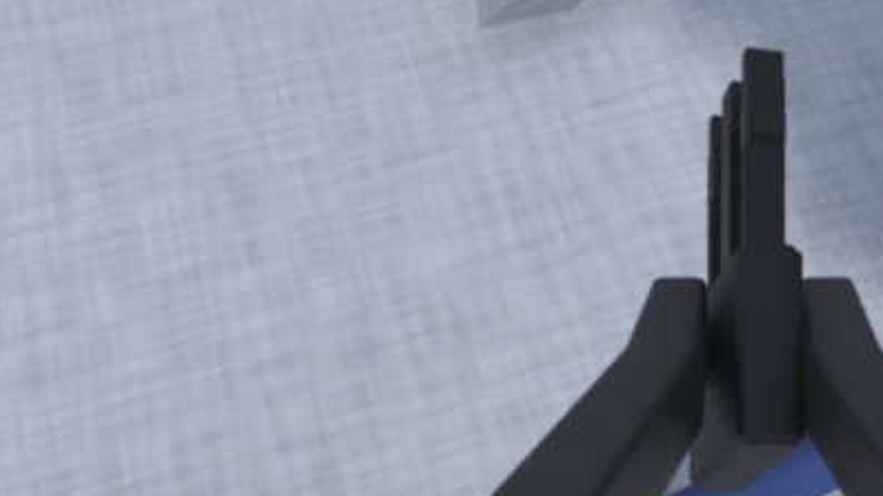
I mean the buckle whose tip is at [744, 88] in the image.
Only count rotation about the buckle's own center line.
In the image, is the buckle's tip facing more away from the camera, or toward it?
away
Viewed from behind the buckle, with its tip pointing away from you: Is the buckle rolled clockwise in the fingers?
yes
